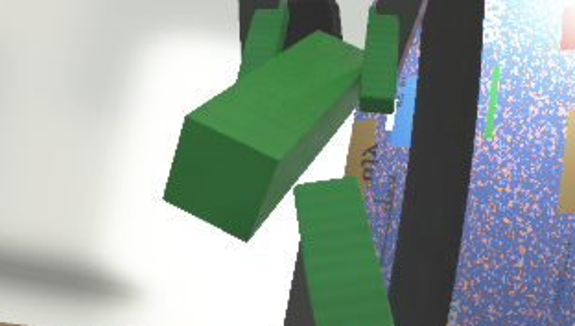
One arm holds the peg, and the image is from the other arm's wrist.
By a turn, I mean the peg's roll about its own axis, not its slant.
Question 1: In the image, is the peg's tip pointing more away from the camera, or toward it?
toward
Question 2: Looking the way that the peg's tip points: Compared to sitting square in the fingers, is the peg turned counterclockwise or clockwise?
counterclockwise
